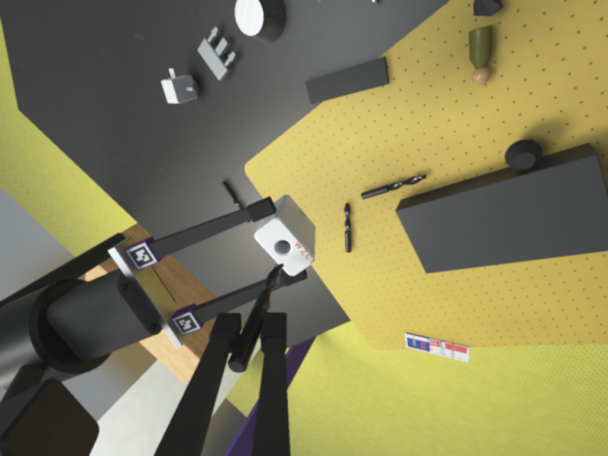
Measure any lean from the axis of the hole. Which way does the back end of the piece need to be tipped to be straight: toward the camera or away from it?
The back end needs to be tipped toward the camera.

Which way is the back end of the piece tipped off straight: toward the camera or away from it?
The back end is tipped away from the camera.

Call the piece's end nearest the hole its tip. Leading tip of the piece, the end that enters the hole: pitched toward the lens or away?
Toward the lens

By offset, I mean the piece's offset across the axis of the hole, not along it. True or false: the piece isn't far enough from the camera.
False

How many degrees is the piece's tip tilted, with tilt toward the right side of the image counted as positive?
5°
